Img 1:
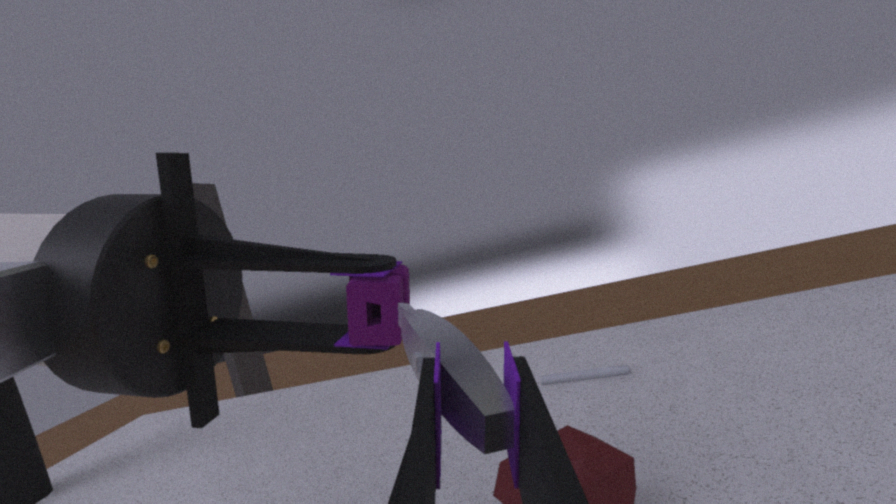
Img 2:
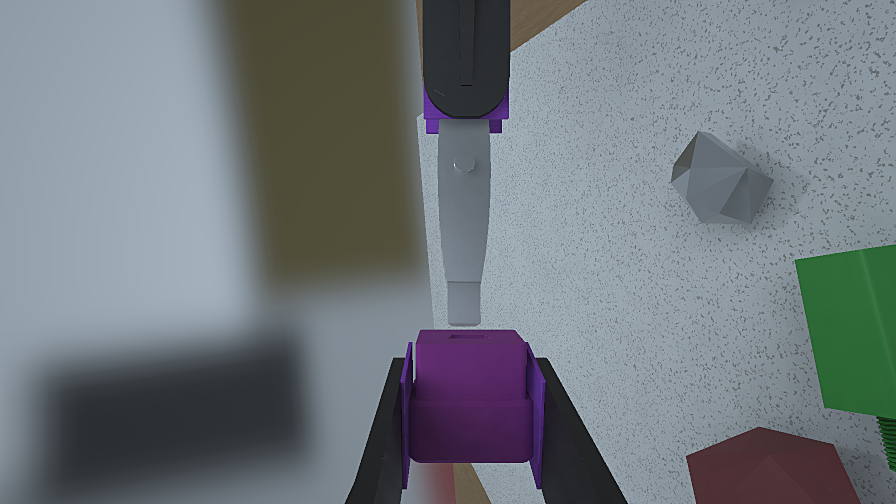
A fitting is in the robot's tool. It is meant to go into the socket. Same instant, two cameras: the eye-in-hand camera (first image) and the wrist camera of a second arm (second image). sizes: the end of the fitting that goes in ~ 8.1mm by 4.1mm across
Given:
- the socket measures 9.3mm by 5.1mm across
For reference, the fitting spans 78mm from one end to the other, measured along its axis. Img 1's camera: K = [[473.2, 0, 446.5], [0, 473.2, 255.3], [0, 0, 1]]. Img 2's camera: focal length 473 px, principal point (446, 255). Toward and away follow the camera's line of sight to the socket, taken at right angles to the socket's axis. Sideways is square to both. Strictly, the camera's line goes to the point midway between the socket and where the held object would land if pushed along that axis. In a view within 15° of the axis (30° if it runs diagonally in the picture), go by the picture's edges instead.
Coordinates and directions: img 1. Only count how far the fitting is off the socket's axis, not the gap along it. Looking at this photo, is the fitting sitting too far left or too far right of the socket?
It's sitting too far right.
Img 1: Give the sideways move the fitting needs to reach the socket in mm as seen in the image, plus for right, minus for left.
-9 mm
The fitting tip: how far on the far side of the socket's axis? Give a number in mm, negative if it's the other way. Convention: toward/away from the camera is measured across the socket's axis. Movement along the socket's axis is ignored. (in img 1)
-5
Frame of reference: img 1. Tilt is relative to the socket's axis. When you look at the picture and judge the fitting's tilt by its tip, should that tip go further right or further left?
The tip should go further right.
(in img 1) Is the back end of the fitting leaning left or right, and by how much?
Right, 18.0°
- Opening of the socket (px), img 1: (374, 314)
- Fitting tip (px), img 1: (403, 312)
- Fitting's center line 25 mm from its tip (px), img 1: (424, 337)
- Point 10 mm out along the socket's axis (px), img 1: (369, 324)
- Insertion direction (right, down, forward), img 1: [0.00, -0.20, 0.98]
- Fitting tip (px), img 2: (463, 325)
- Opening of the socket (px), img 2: (469, 336)
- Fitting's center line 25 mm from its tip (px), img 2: (463, 230)
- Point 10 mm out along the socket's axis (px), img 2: (469, 291)
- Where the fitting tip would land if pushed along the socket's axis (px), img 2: (463, 328)
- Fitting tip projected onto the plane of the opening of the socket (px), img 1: (404, 312)
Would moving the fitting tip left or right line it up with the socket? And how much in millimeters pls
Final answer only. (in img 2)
1 mm right
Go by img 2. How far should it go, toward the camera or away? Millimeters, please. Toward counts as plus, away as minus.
+11 mm
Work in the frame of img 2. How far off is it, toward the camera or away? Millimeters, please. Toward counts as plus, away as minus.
-11 mm
